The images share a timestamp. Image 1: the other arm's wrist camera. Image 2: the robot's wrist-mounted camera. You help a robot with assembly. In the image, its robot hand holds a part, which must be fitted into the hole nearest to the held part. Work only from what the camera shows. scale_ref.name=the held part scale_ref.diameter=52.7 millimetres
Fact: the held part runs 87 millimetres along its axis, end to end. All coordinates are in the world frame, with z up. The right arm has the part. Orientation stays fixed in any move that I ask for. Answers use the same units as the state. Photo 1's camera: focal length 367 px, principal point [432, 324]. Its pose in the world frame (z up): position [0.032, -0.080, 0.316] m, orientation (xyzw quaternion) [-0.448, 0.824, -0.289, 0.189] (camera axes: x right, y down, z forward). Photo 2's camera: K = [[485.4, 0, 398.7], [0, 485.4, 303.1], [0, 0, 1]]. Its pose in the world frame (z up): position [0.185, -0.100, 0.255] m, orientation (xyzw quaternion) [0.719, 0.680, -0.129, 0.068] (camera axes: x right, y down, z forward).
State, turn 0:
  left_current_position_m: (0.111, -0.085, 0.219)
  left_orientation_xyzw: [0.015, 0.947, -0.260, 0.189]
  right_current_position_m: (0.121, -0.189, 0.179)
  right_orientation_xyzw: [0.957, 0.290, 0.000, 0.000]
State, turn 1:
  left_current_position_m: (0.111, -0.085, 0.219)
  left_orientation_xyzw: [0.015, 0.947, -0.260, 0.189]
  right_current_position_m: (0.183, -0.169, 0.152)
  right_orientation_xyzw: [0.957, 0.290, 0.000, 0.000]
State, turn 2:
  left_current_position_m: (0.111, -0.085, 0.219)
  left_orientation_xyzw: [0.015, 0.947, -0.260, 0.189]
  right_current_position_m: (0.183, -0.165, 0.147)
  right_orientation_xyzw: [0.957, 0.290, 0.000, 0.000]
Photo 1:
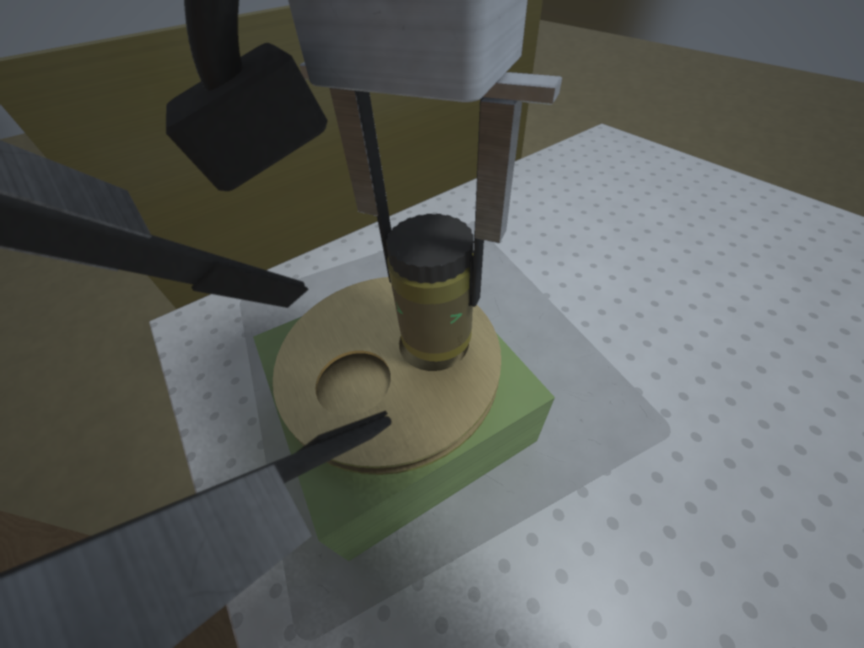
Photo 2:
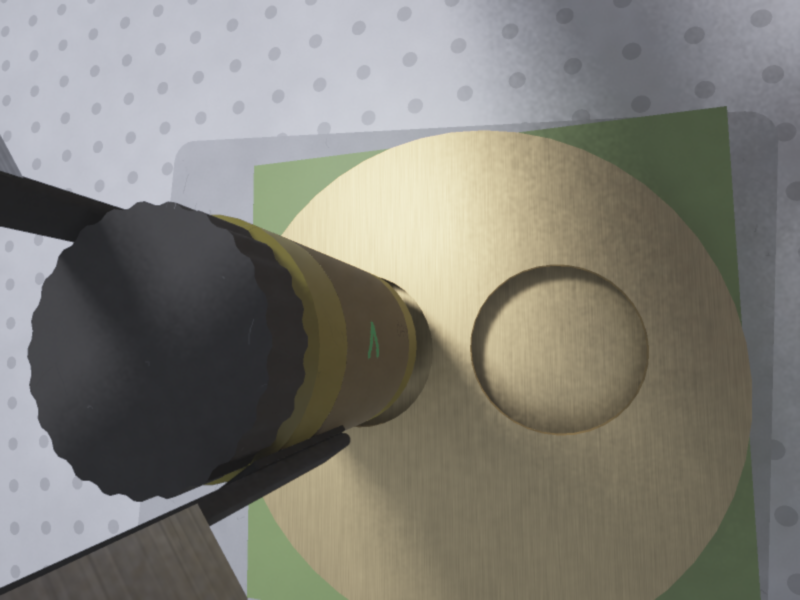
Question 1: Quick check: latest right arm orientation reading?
[0.957, 0.290, 0.000, 0.000]
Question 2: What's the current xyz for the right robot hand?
(0.183, -0.165, 0.147)
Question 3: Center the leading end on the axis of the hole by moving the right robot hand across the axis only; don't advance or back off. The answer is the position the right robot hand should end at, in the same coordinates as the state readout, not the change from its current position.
(0.185, -0.163, 0.147)
